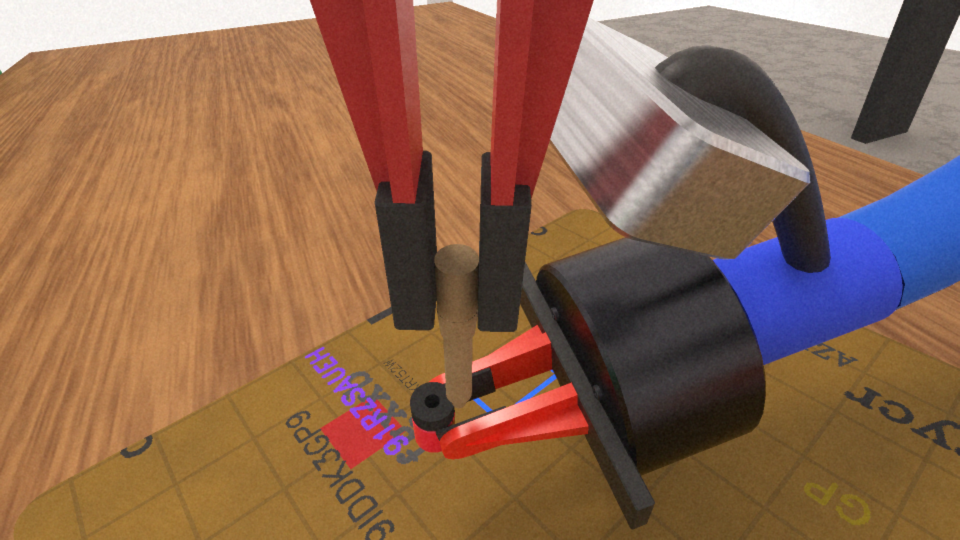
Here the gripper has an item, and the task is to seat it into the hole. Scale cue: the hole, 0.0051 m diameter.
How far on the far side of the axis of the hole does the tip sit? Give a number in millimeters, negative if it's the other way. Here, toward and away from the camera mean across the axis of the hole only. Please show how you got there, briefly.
Tip at (459, 402), hole at (432, 401)
Gap along the axis ≈ 5.8 mm
Pushed straight in, it lands at (459, 411)
Its miss has a component of 12.0 px toward the camera
Scale that way ≈ 2.74 px/mm
Offset = 12.0 / 2.74 = 4.4 mm
Final answer: -4.4
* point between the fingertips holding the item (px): (457, 302)
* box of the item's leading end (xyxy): [452, 396, 466, 408]
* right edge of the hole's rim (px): (439, 400)
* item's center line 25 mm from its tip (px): (458, 357)
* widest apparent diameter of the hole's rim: 16 px
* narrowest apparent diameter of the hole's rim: 14 px
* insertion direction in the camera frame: [-0.02, 0.69, 0.72]
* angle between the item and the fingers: 0 degrees
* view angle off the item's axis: 30 degrees
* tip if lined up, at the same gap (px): (431, 392)
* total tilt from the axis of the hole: 0 degrees
